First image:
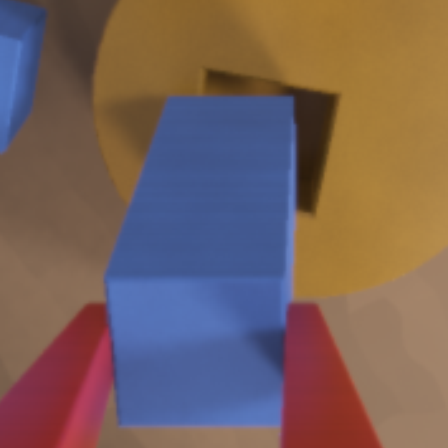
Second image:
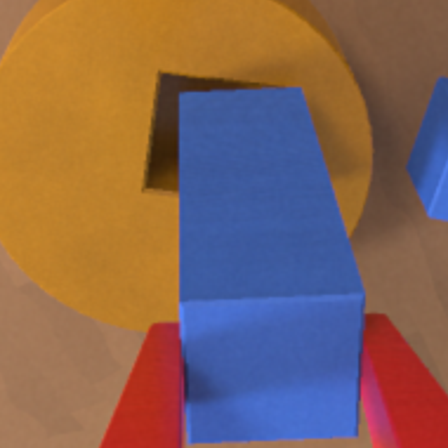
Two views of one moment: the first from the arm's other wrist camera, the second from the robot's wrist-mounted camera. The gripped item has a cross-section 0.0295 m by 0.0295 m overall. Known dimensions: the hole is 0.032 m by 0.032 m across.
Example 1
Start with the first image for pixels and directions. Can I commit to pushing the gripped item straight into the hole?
Not yet. Twist the gripped item 11° clockwise, as seen from its rear end. Shift the gripped item 5.9 mm to the right and 1.6 mm toward the viewer. Then slide it straight in.
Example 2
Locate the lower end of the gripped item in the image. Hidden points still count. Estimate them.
(233, 153)
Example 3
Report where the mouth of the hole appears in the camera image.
(259, 145)
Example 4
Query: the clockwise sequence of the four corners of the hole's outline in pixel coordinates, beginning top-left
(204, 71), (336, 95), (311, 215), (185, 193)
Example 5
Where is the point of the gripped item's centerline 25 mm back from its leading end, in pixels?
(226, 195)
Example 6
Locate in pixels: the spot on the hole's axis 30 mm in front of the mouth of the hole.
(253, 195)
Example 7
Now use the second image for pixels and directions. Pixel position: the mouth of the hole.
(216, 141)
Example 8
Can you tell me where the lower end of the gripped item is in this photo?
(241, 144)
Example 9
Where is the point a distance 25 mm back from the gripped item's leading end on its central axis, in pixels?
(247, 190)
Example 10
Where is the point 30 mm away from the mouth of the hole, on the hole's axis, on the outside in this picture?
(220, 196)
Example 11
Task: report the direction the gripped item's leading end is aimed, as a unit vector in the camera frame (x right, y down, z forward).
[-0.01, -0.48, 0.88]
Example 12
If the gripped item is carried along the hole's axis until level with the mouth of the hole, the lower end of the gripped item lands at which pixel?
(240, 138)
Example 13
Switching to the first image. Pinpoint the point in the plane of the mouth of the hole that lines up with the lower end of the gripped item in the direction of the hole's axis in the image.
(234, 147)
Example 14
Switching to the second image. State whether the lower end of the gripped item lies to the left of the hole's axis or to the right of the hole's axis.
right
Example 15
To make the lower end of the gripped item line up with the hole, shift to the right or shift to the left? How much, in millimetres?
left, 6.2 mm
